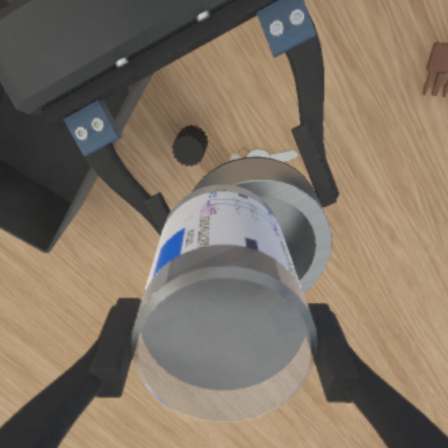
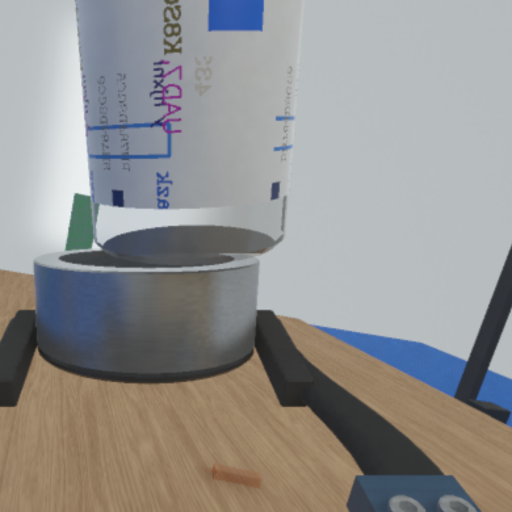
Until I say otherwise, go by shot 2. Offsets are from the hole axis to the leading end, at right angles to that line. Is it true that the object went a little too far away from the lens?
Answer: No
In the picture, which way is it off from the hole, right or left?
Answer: right
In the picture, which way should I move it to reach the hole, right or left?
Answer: left
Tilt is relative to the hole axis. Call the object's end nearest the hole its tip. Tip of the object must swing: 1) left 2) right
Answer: 1
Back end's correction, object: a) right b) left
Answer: a
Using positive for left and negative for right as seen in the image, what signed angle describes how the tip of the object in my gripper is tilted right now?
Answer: -2°
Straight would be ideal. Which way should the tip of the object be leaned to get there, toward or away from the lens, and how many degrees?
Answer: Toward the lens, 9°
